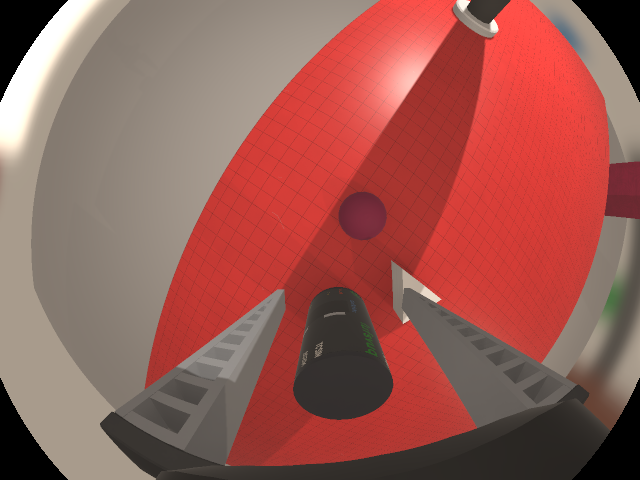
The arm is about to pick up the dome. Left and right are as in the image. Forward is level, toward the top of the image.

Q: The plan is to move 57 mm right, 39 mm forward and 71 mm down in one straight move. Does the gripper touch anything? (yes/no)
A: no

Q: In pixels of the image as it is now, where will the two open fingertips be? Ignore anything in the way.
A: (364, 226) and (436, 227)

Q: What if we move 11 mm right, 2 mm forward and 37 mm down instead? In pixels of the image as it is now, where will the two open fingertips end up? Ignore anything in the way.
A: (309, 278) and (401, 277)

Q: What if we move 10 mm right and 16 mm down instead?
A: (304, 291) and (409, 288)

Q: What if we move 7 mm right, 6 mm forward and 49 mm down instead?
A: (305, 268) and (392, 267)

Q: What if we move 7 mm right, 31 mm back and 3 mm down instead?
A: (299, 340) and (405, 337)
